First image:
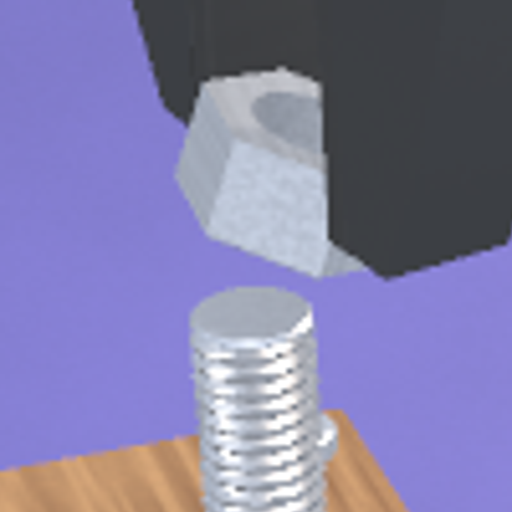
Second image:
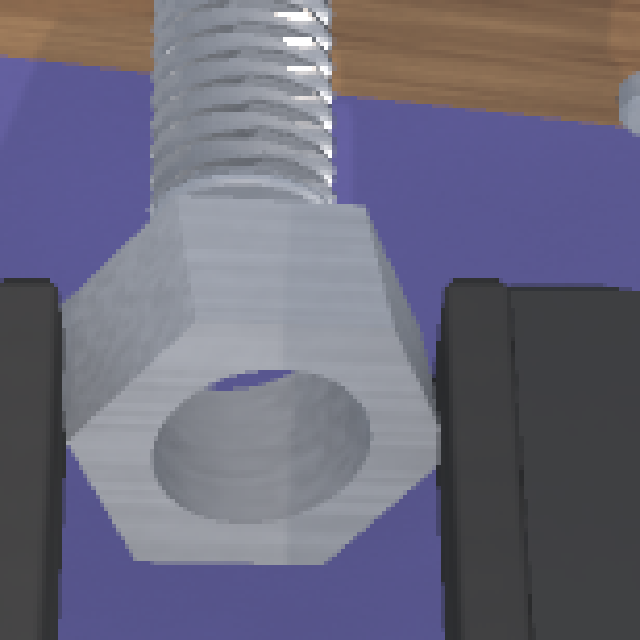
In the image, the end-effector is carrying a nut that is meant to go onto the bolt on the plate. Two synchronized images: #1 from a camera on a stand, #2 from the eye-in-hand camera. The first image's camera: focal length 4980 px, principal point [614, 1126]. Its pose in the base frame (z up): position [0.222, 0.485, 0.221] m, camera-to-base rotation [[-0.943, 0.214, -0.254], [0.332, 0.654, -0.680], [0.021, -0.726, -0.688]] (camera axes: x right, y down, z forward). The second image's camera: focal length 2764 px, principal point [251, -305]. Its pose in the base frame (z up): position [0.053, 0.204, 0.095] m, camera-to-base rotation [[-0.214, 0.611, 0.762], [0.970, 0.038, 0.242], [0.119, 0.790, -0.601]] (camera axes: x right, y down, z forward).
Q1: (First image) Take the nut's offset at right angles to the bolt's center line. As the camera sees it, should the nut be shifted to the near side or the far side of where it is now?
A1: the near side
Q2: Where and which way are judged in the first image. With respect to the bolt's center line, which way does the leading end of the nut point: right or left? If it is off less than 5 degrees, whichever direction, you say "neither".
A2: Left
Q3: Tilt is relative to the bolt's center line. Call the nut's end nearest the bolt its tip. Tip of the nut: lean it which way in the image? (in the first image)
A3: Right
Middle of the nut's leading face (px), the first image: [285, 223]
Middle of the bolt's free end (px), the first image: [251, 313]
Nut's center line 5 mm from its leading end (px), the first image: [307, 151]
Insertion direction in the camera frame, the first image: [0.02, 0.80, 0.60]
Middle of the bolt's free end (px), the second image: [242, 227]
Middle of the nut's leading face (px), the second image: [238, 315]
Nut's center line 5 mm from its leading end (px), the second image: [255, 411]
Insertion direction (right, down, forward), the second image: [0.00, -0.78, 0.63]
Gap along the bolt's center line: 5.3 mm
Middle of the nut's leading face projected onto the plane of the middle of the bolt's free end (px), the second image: [238, 194]
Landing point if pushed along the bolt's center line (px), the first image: [290, 300]
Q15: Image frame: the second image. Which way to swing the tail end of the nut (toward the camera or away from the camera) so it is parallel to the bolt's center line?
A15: Away
